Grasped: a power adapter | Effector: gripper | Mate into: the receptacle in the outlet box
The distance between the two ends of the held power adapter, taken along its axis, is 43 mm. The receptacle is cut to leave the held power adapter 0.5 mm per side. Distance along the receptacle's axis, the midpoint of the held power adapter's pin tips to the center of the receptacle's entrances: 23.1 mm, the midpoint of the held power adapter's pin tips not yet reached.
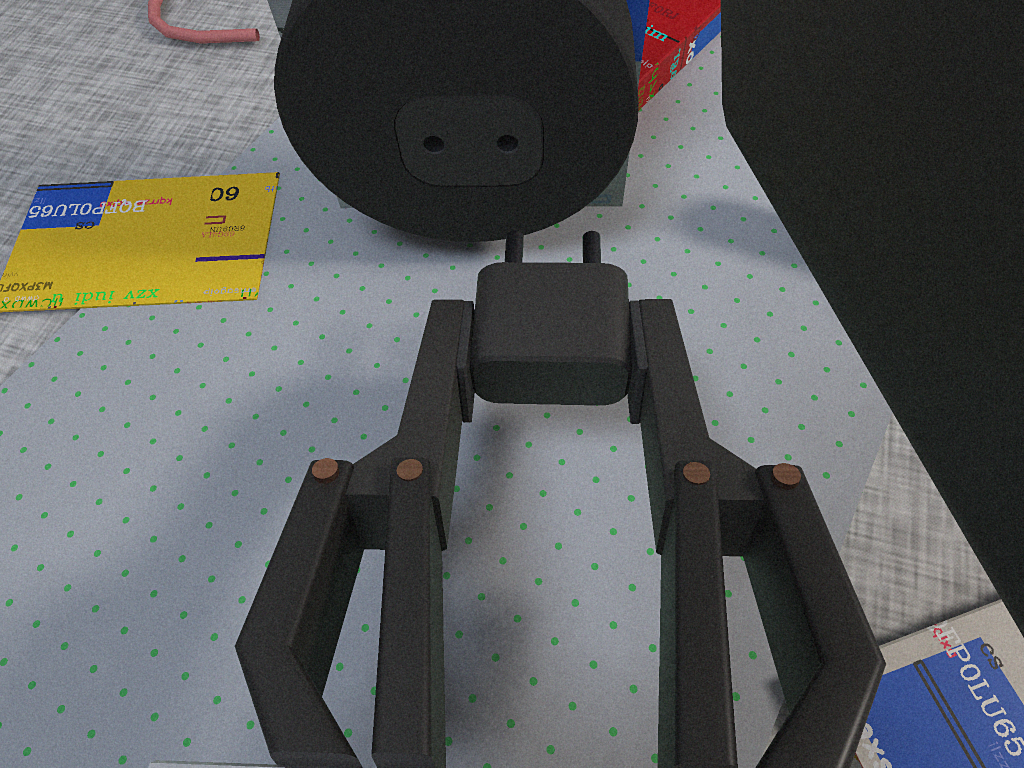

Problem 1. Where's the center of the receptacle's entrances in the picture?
(470, 144)

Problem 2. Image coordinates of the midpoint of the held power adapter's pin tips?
(553, 235)

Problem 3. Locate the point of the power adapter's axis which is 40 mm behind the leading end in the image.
(550, 372)

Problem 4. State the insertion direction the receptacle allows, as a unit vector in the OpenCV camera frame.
[0.04, -0.87, 0.49]

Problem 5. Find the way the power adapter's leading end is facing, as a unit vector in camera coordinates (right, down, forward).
[0.05, -0.86, 0.51]

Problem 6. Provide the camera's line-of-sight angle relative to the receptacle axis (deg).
43.0°

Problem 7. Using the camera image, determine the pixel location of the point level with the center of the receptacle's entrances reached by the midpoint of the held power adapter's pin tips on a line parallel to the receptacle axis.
(553, 167)

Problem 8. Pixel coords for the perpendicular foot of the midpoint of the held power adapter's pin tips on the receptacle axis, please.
(464, 213)

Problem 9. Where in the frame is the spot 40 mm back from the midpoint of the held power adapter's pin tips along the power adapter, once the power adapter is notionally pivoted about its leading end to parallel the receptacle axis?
(552, 374)

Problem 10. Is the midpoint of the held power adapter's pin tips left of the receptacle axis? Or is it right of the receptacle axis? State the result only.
right

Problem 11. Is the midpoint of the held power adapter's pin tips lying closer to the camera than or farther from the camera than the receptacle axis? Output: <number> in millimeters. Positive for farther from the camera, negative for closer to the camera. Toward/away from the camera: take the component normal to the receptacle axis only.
+6.6

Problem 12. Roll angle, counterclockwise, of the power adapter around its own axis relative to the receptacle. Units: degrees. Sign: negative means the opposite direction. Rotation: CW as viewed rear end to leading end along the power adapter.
0.0

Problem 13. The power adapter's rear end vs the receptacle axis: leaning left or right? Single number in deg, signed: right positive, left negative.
-0.8

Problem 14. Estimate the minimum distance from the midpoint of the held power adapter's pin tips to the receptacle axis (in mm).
22.8 mm
